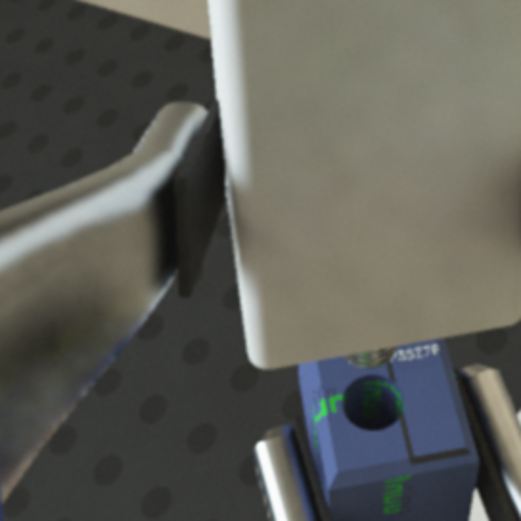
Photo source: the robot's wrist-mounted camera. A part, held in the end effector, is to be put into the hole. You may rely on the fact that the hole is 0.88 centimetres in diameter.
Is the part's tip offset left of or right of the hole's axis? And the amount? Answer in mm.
Left, 0.8 mm
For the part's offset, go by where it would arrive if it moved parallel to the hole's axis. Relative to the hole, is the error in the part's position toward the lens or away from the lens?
Away from the lens
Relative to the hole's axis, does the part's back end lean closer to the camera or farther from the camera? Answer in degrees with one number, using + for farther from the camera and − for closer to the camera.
+1
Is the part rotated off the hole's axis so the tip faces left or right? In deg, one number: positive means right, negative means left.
+1
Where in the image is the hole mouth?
(373, 402)
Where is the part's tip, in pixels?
(368, 345)
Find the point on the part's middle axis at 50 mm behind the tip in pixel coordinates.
(360, 76)
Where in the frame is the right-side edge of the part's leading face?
(396, 345)
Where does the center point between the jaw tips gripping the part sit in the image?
(368, 149)
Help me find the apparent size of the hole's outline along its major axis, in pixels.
63 px
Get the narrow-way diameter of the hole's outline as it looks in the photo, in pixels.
56 px
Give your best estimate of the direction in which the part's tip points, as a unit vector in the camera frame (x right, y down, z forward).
[0.01, 0.73, 0.68]
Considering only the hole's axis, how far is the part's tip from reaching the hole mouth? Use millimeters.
7.7 mm
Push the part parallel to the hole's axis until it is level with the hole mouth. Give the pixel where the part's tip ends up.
(368, 375)
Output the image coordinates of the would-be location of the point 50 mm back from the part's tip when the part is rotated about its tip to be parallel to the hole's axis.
(372, 82)
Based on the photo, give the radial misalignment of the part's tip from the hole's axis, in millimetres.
4.2 mm
